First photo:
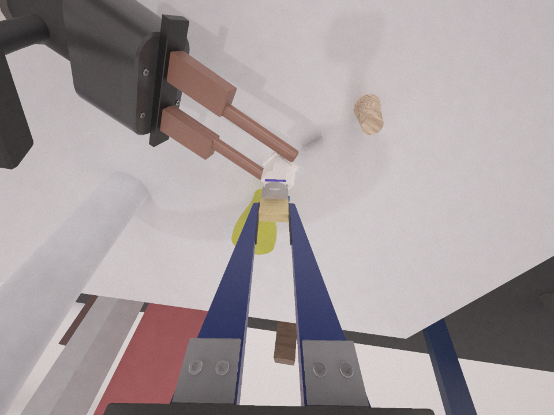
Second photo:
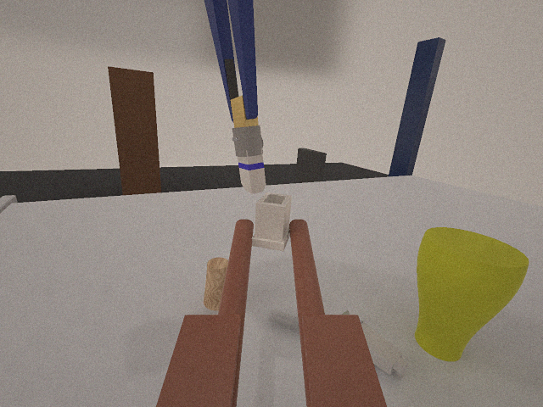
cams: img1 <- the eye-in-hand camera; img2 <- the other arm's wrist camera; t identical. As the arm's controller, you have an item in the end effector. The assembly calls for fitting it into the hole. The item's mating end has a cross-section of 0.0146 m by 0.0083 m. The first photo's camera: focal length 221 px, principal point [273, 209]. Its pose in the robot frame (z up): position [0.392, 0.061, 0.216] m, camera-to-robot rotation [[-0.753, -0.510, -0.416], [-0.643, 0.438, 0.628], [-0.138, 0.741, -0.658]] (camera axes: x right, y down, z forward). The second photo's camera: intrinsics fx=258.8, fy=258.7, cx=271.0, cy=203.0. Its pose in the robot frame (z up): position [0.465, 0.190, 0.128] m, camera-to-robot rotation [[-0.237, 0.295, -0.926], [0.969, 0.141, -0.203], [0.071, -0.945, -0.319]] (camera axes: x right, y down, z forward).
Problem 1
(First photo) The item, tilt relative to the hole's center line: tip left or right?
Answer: Left

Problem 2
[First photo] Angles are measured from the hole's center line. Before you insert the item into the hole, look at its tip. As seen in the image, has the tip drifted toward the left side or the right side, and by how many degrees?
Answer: The left side, 4 degrees

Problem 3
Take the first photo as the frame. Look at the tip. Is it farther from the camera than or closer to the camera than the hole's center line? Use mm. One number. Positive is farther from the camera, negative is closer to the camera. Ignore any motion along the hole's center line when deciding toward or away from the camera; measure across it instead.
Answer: -13.2

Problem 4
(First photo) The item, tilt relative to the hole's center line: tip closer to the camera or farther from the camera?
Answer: Farther

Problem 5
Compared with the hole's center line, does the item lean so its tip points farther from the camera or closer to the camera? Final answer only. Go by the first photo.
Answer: Farther

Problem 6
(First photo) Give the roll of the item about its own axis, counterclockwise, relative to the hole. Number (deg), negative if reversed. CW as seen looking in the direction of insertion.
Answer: 40

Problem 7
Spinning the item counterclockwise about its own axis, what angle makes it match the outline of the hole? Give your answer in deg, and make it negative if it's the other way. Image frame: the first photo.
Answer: -40

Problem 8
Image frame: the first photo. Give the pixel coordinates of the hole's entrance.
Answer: [277, 183]

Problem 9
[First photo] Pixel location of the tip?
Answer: [276, 174]

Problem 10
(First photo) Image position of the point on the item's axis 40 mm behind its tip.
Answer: [274, 209]

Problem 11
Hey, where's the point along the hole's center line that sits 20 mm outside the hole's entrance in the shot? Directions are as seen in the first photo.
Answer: [273, 201]

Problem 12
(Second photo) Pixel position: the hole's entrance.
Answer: [275, 198]

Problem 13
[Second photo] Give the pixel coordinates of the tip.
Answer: [254, 191]

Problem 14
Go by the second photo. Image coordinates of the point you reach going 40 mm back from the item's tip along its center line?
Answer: [244, 113]

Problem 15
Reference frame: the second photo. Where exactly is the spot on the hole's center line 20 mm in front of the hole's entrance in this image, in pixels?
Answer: [277, 163]

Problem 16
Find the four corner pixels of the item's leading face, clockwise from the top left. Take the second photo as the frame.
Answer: [245, 190], [255, 188], [263, 191], [252, 194]

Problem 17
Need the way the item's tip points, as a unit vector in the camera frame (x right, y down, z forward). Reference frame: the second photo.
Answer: [0.10, 0.95, 0.30]

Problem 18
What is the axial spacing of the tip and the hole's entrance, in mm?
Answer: 5.6 mm

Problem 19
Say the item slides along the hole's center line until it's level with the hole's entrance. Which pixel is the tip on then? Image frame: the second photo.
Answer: [253, 200]

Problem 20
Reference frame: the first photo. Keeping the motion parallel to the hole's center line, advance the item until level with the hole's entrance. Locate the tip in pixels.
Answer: [276, 170]

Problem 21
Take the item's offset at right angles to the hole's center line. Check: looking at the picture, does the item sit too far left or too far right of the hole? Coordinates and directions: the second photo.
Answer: Too far left

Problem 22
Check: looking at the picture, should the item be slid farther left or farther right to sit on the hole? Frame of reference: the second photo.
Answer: Farther right

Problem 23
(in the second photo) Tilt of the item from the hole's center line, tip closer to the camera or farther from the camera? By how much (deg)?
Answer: Closer, 1°

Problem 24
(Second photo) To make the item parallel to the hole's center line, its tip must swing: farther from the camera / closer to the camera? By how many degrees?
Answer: Farther, 1°
